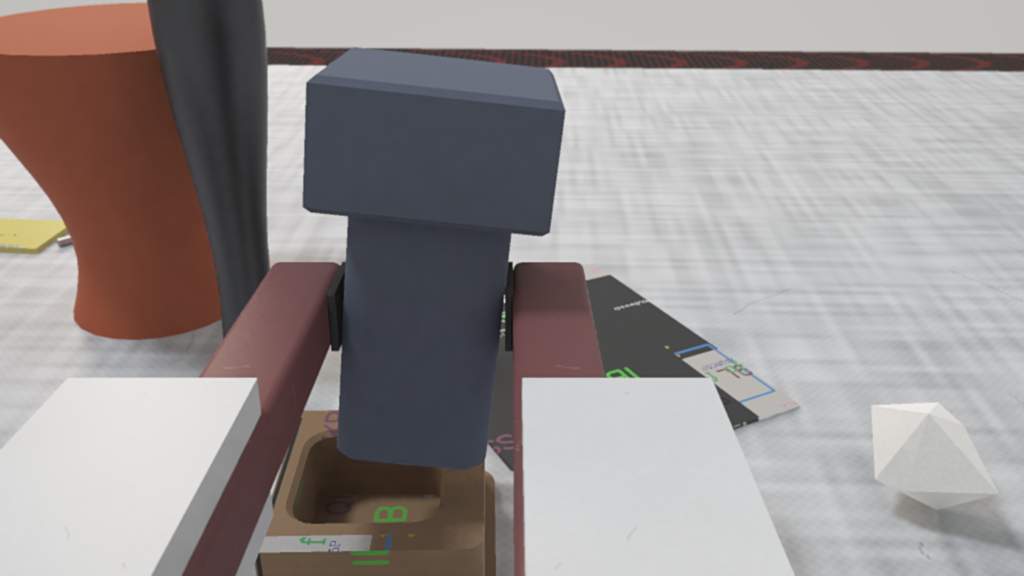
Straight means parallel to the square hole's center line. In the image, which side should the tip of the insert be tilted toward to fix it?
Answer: Right
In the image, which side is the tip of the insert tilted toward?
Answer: Left
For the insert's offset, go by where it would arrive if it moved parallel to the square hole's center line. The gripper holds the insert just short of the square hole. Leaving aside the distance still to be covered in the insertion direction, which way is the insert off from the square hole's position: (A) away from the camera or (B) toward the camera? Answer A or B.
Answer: B
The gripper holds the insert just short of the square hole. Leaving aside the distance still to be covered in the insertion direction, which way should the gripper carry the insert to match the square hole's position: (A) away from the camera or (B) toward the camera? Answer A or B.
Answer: A
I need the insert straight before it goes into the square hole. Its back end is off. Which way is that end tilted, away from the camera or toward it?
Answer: Away from the camera.
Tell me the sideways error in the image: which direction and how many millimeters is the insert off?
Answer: Right, 8 mm
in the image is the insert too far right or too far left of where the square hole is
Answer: too far right
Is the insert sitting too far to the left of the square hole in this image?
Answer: No
